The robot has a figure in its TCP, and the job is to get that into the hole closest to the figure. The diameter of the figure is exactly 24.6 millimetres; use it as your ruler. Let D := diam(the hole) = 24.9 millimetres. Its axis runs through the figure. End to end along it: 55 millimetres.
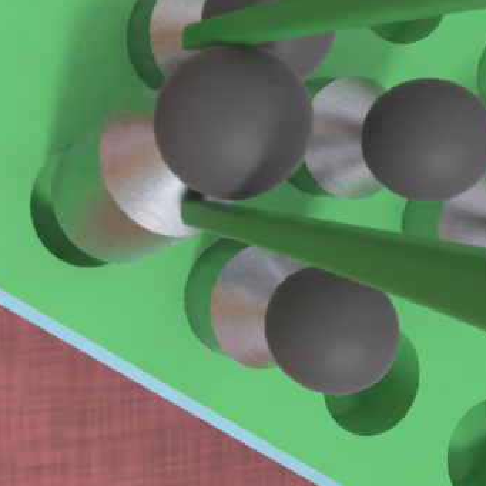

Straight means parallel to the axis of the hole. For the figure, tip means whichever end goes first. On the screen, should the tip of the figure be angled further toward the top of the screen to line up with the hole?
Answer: Yes
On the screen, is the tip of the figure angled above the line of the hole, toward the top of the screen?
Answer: No
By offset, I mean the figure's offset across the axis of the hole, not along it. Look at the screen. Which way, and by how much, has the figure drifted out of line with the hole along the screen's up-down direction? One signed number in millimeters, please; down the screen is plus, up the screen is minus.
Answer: -1.9 mm
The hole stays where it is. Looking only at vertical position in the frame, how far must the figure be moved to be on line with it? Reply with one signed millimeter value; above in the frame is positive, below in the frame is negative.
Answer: -1.9 mm
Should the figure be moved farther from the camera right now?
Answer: No
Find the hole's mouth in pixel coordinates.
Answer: (91, 203)
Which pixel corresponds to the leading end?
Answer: (113, 198)
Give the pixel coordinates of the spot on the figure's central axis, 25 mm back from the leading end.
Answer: (172, 159)
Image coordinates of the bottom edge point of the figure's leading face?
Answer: (106, 260)
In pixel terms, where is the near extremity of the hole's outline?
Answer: (31, 190)
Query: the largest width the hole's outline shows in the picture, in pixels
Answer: 128
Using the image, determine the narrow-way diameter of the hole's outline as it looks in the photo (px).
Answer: 119
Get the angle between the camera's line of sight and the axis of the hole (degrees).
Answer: 22
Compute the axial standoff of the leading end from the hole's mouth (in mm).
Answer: 7.6
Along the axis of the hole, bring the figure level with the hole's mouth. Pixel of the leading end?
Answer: (97, 195)
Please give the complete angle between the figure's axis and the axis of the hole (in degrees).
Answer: 19
